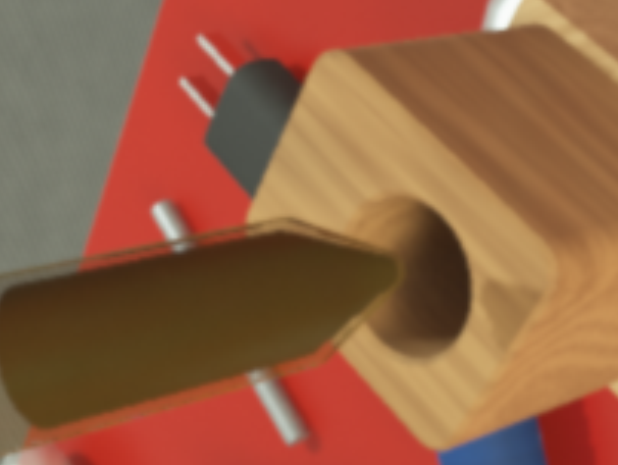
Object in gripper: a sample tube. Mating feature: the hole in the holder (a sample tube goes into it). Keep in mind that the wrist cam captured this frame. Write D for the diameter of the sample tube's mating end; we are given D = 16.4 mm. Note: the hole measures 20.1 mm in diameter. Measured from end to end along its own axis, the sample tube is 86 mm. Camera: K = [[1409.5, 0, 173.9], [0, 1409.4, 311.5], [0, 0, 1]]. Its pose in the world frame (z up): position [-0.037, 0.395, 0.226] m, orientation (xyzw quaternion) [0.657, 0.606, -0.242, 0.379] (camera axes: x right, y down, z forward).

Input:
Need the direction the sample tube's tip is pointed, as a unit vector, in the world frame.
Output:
[0.01, 0.03, -1.00]

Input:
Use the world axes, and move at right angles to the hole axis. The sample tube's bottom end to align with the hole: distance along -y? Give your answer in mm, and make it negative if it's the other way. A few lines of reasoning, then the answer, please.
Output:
Move toward the bottom of the picture ≈ 1.5 mm, along [0.98, 0.20, 0.00]
Move to the far side ≈ 7.6 mm, along [0.20, -0.98, 0.00]
y: 1.5 × 0.2 + 7.6 × -0.98 = -7.1 mm
So: +7.1

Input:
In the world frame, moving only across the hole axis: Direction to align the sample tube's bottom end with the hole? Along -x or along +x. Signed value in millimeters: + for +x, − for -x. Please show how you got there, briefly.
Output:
Move toward the bottom of the picture ≈ 1.5 mm, along [0.98, 0.20, 0.00]
Move to the far side ≈ 7.6 mm, along [0.20, -0.98, 0.00]
x: 1.5 × 0.98 + 7.6 × 0.2 = 3.0 mm
So: +3.0

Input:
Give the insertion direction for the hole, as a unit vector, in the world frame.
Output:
[0.00, 0.00, -1.00]

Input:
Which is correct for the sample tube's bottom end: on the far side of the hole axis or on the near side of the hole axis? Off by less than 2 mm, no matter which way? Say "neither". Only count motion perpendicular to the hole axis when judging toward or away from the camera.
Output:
near side

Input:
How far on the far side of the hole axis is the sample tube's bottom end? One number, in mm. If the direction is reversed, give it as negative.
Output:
-7.6

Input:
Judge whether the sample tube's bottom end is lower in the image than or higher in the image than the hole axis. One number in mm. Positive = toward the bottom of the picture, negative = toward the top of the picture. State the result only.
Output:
-1.5

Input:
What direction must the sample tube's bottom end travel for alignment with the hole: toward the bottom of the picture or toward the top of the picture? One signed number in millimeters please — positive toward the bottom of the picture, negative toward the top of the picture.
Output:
+1.5
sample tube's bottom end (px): x=391, y=268
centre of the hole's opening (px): x=403, y=279
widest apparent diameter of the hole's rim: 166 px
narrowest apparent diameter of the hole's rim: 120 px
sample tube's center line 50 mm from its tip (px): x=7, y=363
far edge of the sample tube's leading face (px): x=379, y=272
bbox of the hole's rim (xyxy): [343, 197, 468, 359]
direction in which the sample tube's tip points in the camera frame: [0.80, -0.19, 0.57]
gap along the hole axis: 9.1 mm
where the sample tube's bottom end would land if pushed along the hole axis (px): x=445, y=254
